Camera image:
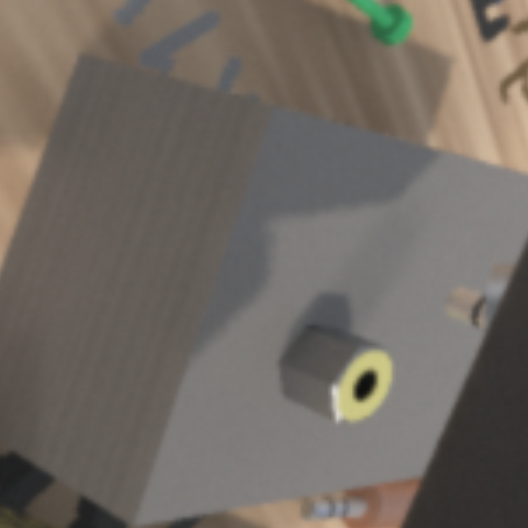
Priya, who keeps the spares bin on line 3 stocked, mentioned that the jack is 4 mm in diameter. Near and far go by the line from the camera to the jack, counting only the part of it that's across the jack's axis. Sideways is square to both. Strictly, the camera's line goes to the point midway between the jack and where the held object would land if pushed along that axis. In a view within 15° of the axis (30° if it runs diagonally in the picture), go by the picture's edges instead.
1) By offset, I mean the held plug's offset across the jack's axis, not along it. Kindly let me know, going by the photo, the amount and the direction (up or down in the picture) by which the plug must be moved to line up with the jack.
Down, 12.3 mm
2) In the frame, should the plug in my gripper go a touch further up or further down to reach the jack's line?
down
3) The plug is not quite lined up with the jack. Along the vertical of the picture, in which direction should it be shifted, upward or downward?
Downward
